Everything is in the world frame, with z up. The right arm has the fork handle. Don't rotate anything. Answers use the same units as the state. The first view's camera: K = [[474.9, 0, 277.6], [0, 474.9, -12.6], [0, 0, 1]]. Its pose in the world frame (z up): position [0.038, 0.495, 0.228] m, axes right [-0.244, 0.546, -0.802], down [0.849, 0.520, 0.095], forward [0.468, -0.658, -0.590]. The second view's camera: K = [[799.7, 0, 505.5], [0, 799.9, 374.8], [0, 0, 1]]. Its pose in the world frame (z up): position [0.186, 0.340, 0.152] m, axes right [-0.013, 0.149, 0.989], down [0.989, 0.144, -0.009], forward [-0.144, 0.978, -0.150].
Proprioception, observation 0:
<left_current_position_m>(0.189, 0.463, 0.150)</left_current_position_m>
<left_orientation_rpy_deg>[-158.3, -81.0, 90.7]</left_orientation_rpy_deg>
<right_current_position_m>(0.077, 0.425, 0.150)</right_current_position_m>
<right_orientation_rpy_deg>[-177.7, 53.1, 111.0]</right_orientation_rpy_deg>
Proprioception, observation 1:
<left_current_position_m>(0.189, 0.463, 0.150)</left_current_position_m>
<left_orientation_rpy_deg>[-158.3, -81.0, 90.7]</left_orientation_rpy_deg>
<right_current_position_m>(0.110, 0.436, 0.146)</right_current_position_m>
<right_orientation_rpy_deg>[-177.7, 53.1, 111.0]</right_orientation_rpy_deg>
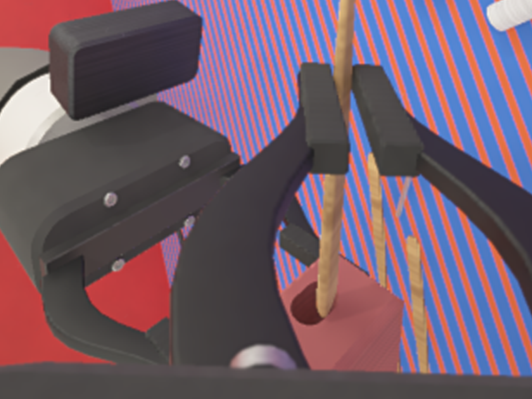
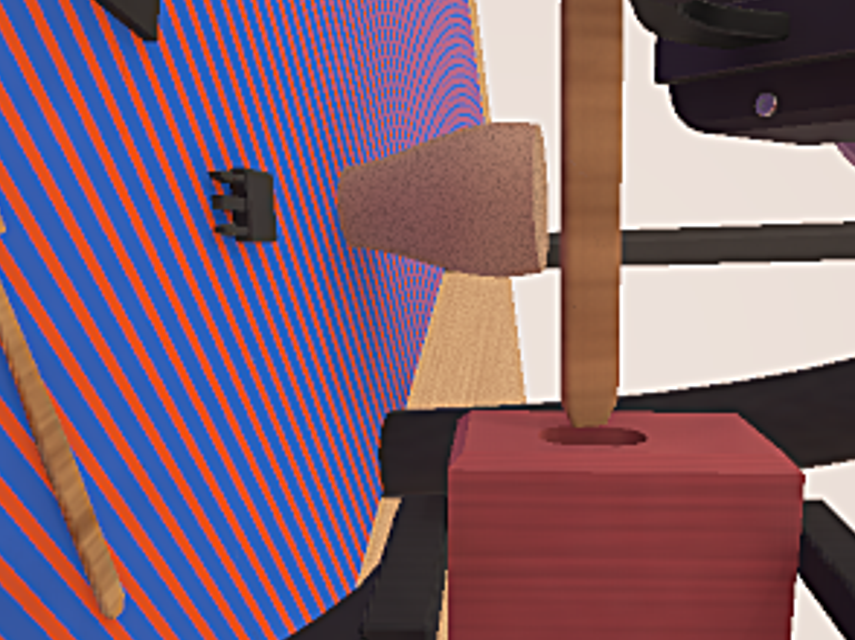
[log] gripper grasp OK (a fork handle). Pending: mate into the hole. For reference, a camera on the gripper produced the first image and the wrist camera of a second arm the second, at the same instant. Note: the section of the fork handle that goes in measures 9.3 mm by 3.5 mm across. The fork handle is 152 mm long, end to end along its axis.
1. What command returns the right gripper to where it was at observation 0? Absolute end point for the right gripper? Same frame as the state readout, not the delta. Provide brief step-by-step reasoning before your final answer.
Now at (0.110, 0.436, 0.146)
Move by (-0.033, -0.011, 0.004)
x: 0.110 - 0.033 = 0.077
y: 0.436 - 0.011 = 0.425
z: 0.146 + 0.004 = 0.150
So: (0.077, 0.425, 0.150)
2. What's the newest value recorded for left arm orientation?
[-158.3, -81.0, 90.7]
